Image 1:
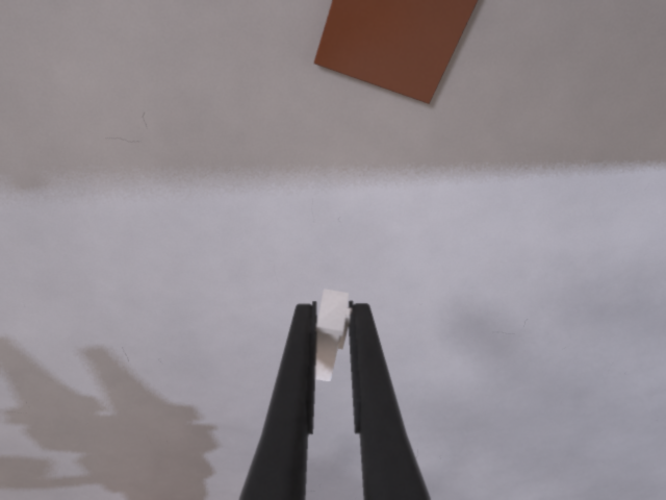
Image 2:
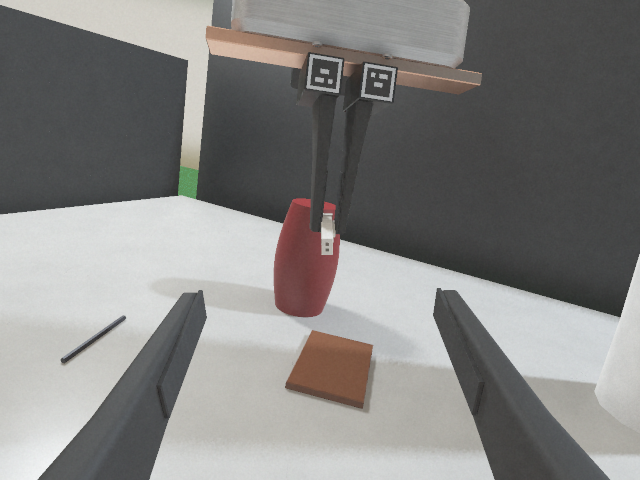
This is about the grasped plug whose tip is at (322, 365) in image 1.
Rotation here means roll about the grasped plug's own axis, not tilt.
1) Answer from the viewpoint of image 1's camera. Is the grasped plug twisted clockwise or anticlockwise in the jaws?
Clockwise
